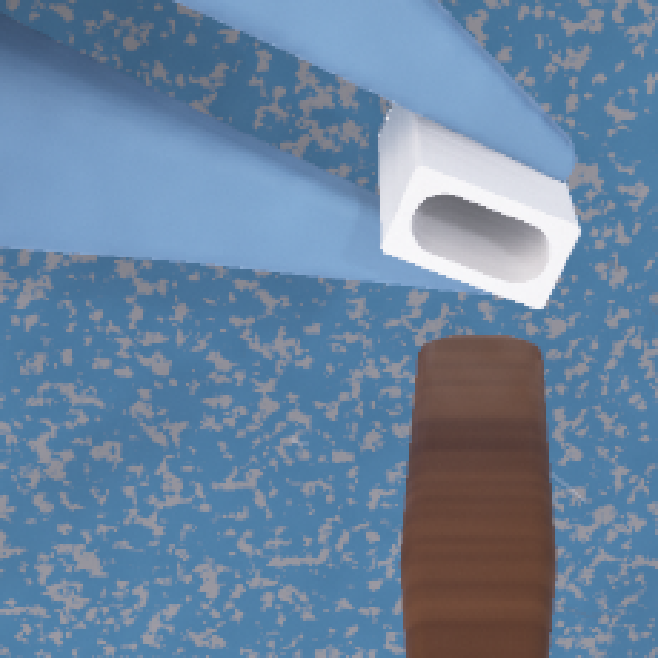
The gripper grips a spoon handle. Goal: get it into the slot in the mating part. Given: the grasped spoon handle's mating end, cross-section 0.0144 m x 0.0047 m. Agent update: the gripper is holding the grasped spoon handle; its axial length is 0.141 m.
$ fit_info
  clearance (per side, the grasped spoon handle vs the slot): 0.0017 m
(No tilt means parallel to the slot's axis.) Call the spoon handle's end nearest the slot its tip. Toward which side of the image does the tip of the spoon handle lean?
Right

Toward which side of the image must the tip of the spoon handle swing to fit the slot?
Left

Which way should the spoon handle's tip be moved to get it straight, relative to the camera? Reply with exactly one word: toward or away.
toward

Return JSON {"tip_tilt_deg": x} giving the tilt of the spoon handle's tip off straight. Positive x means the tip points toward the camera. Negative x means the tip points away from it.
{"tip_tilt_deg": -4}

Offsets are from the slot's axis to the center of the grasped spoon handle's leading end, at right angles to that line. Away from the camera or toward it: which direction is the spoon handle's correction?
Toward the camera.

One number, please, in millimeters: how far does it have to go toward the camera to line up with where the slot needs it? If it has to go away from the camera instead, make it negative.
+6.8 mm

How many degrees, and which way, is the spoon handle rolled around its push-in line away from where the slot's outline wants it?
23° counterclockwise.

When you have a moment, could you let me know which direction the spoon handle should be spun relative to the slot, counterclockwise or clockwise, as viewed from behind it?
Clockwise

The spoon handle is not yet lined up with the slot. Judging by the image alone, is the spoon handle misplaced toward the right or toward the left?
Toward the left

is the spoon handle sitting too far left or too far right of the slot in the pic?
too far left
